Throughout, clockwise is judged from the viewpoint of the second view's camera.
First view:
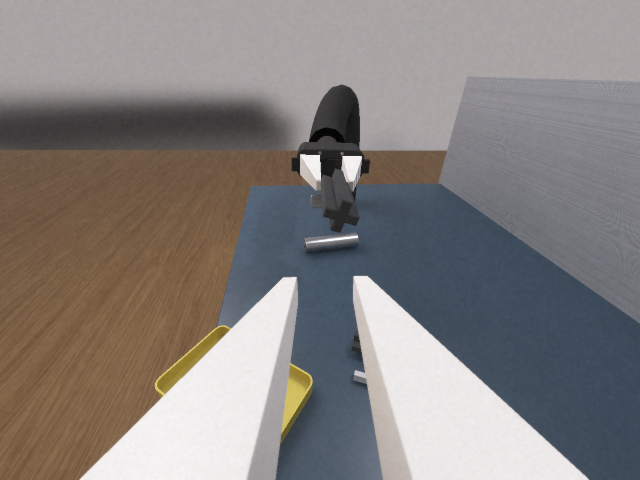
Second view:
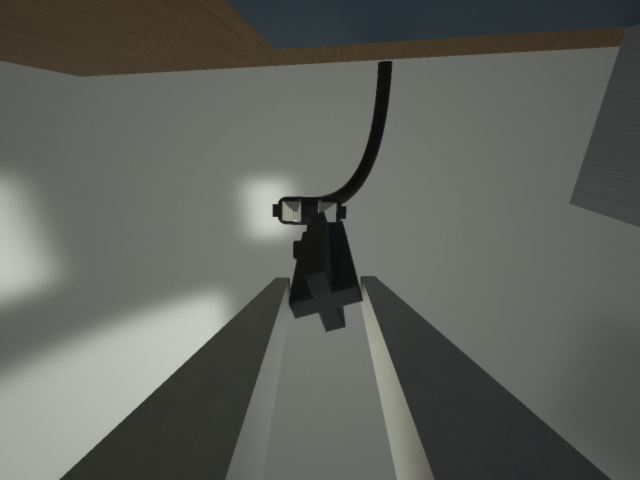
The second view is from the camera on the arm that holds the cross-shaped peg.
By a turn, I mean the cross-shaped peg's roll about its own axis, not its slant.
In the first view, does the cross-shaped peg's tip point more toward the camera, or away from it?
Toward
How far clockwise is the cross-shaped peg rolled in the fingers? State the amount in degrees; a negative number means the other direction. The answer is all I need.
-16.3
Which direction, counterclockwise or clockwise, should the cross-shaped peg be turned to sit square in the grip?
Clockwise
